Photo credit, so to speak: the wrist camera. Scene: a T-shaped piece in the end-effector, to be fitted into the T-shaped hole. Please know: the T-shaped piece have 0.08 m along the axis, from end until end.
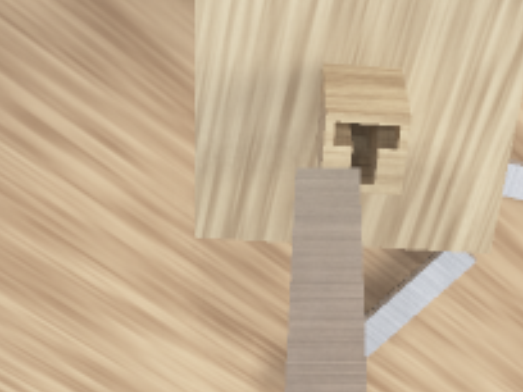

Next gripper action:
Tilt the T-shaped piece's back end 2° to the right, pivoting on its tip. Roll it 4° clockwise, as seen from its back end. Shift the T-shaped piece 7 mm to the right. Then guide it straight in.
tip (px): (327, 196)
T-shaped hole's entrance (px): (364, 154)
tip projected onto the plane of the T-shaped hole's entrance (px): (324, 157)
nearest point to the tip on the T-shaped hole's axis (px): (369, 194)
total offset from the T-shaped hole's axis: 7 mm
